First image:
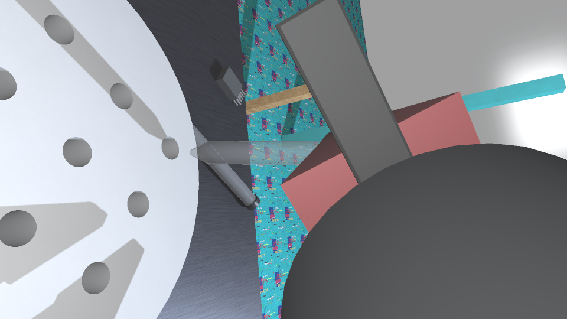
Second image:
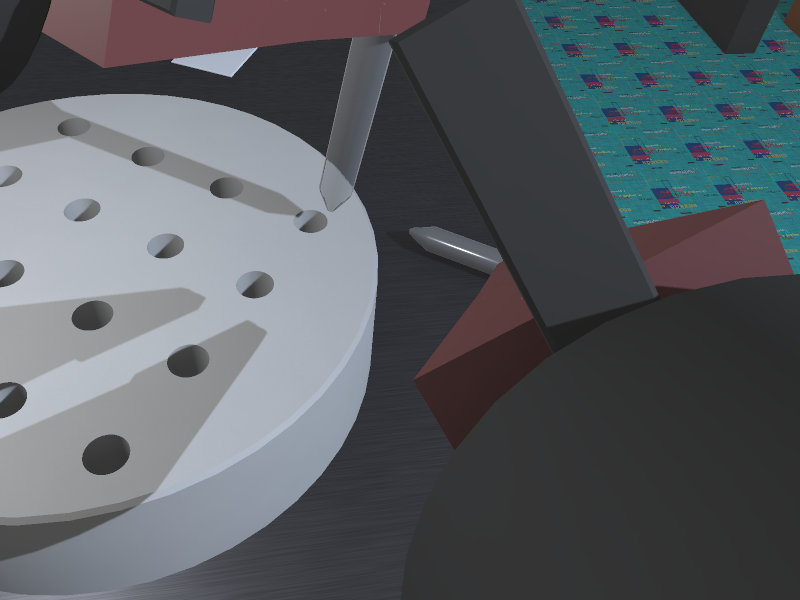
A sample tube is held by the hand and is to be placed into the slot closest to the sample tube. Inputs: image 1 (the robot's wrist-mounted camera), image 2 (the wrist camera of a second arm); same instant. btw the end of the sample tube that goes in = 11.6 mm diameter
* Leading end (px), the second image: (331, 208)
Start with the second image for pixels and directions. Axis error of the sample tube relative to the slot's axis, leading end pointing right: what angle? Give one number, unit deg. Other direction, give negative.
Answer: -9
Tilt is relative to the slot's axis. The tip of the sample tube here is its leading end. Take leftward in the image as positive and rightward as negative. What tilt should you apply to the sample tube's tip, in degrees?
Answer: -9°
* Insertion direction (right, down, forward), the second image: [-0.08, 0.67, 0.74]
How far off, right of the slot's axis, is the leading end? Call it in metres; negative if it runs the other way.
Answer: 0.0073
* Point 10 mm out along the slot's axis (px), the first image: (184, 144)
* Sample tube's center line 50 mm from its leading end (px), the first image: (277, 153)
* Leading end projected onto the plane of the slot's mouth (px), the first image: (180, 155)
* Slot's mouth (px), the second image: (310, 221)
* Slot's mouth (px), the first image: (170, 148)
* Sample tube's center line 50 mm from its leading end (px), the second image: (357, 102)
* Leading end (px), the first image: (191, 152)
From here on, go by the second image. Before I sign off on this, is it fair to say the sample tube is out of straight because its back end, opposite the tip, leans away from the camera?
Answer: No
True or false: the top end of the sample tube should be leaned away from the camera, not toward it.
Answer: True
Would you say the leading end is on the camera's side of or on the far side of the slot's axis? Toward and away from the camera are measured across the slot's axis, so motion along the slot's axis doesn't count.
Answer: Camera's side
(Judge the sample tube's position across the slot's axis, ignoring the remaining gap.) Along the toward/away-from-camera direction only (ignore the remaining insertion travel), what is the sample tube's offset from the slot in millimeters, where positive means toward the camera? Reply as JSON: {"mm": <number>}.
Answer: {"mm": 2.2}
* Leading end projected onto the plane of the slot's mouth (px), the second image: (330, 225)
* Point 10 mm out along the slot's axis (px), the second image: (310, 200)
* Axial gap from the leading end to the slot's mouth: 0.0081 m
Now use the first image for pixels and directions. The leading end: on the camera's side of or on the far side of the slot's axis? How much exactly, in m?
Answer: Far side, 0.0059 m
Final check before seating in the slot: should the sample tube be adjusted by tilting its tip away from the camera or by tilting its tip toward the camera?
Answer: It should be adjusted by tilting its tip 5° away from the camera.
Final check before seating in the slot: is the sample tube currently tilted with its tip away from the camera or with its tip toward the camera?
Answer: It is tilted with its tip 5° toward the camera.
